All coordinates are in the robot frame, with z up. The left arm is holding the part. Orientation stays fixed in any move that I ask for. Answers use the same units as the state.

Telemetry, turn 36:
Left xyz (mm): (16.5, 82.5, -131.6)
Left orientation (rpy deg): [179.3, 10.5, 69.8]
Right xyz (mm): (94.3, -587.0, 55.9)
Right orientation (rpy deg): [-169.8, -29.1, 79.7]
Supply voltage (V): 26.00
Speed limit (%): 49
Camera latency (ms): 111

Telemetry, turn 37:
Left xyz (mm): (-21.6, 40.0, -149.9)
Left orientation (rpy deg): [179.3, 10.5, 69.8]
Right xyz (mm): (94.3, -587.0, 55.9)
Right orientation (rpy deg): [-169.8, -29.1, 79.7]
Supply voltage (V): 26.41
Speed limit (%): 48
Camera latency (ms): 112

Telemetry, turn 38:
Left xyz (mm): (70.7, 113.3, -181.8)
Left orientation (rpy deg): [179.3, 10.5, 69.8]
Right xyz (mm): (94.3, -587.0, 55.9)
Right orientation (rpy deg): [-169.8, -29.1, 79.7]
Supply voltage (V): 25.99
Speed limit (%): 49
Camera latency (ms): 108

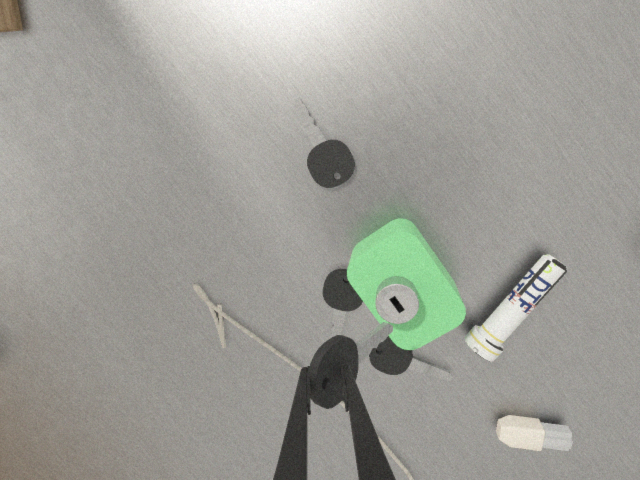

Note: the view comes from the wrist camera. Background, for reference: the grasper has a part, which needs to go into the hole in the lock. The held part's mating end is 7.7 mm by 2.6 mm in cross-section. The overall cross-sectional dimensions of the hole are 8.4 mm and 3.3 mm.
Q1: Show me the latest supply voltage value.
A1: 25.99 V
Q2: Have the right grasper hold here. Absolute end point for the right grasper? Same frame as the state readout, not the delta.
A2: (94.3, -587.0, 55.9)
